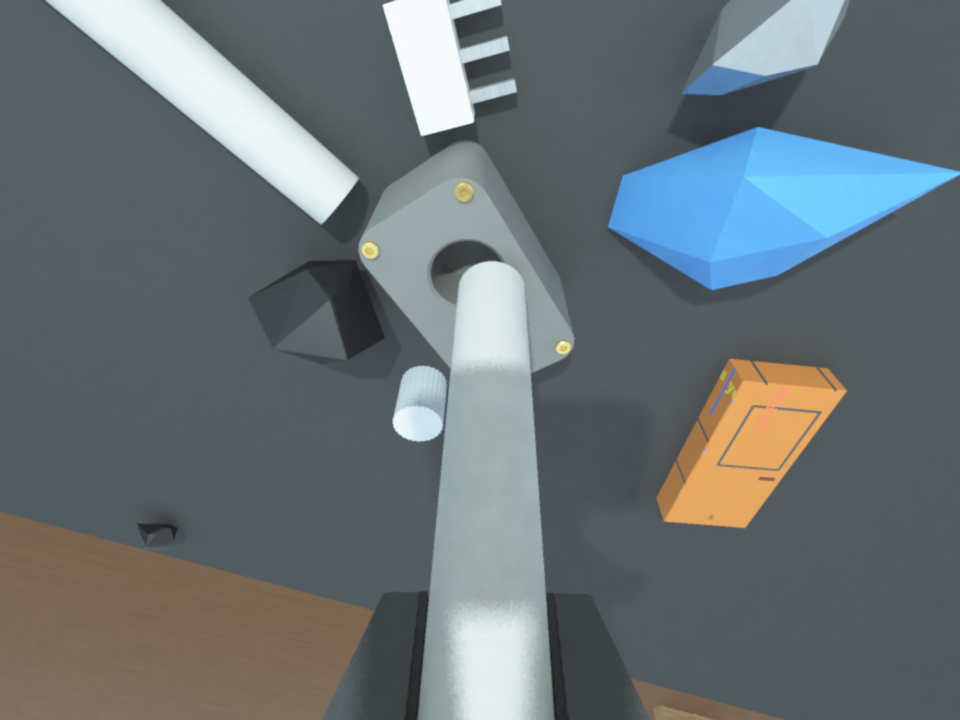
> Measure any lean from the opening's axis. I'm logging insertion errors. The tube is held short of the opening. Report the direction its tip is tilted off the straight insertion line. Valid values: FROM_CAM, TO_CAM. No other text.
TO_CAM
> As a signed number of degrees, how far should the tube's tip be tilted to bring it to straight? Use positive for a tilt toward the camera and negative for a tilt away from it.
-5.6°
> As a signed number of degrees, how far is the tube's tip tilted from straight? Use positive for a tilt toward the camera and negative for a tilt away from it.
+5.6°
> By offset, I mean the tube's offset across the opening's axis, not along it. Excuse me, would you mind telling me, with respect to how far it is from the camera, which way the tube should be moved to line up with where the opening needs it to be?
Nearer the camera
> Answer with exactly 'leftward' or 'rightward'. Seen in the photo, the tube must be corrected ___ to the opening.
leftward
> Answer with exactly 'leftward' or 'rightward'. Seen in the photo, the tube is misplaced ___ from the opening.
rightward
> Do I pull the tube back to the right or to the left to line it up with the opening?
left
